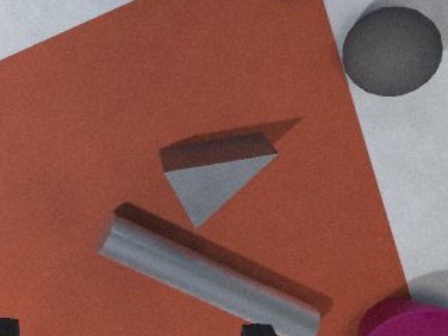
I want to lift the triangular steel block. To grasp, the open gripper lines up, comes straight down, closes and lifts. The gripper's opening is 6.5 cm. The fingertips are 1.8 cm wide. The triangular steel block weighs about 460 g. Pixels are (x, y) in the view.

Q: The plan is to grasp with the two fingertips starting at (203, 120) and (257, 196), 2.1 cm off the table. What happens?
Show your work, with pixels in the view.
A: Way in: clear.
The fingers overlap it by 1.8 cm from their tips.
Width at the pads: 2.3 cm
Once gripped, the pads press on it about 20° from head-on.
Weight: about 460 g
Center of mass: (207, 173), 1.7 cm horizontally from the middle of where it's gripped
The pads can hold that.
Answer: It's held firmly, and lifts cleanly.
